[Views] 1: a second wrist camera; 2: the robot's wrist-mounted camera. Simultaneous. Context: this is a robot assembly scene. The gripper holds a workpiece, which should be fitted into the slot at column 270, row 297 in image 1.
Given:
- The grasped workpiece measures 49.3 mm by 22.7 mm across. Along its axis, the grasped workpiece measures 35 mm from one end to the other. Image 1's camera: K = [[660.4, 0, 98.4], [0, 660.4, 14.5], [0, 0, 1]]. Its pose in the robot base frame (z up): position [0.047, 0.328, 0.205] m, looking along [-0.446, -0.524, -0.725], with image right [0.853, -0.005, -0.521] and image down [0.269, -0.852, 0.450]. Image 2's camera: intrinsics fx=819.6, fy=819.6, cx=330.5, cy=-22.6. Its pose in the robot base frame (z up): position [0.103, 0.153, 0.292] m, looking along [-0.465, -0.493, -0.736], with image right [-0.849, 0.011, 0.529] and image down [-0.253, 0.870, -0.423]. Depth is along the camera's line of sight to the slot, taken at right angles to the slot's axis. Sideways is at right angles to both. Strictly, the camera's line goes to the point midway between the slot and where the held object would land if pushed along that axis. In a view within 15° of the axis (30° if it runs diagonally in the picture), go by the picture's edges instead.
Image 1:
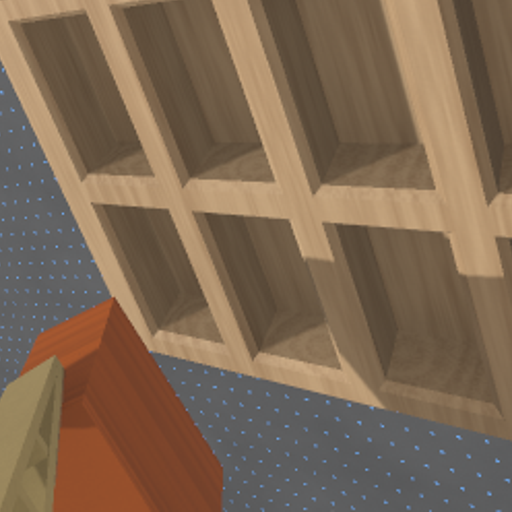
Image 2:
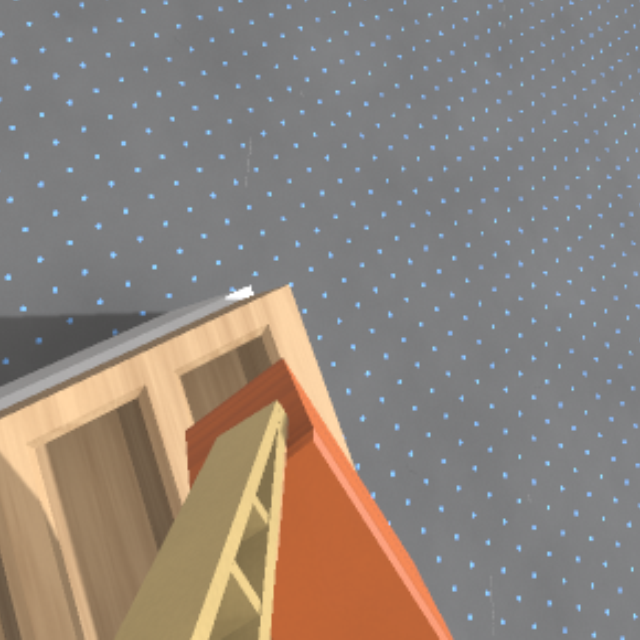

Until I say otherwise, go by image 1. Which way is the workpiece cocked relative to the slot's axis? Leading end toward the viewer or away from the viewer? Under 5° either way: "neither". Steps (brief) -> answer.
If it were straight, the workpiece would be seen about 65° from end-on
It's seen about 39° from end-on
Its tail end leans 65 - 39 = 26° toward the viewer, so its leading end points away from the viewer
Answer: away
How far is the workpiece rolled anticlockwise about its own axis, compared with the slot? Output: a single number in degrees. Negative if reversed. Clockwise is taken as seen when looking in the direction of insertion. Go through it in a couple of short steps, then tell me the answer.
Across its leading end, its midline runs from [95, 412] to [165, 380]
Matched to the slot, that would run from [90, 401] to [170, 391]
So it's rolled about 16° anticlockwise
Answer: 16
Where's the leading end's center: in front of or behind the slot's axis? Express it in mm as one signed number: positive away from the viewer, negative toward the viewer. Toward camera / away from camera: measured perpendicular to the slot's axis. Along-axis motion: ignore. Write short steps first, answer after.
Image 1: leading end at [130, 396], slot at [270, 297]
Image 2: leading end at [300, 495], slot at [125, 543]
Let g be the gap along the axis, d the offset away from image 1's camera, and s the offset to the right in image 1
s ≈ -19.5 mm
In image 1 it looks 37.4 mm out along the axis: 0.8 g + 0.6 d + 0.04 s = 37.4
In image 2 it looks -14.3 mm across the axis (down is positive): -1.0 d + 0.06 s = -14.3
Solving: g = 37.9 mm, d = 13.1 mm
Answer: 13.1
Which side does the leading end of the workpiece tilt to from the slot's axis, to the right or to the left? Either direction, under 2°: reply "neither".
left
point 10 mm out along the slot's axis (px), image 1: [257, 326]
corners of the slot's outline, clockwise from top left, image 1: [200, 217], [286, 225], [340, 376], [256, 357]
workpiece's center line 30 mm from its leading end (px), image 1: [108, 500]
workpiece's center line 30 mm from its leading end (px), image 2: [331, 587]
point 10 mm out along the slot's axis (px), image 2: [142, 547]
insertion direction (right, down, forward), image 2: [-0.53, 0.42, 0.74]
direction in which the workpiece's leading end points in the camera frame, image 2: [-0.21, 0.11, 0.97]
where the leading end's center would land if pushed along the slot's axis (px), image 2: [219, 488]
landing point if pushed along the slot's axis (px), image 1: [193, 283]
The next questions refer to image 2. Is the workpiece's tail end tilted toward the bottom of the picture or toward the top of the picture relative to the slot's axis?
down
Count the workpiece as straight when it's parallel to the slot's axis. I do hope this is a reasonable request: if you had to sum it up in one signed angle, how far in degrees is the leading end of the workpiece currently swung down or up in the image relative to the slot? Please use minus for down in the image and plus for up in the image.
+25°
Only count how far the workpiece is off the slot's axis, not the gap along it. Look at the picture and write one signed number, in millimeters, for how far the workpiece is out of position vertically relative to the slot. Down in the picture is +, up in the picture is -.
-12.7 mm
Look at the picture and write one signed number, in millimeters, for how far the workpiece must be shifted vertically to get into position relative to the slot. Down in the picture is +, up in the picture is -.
+12.7 mm
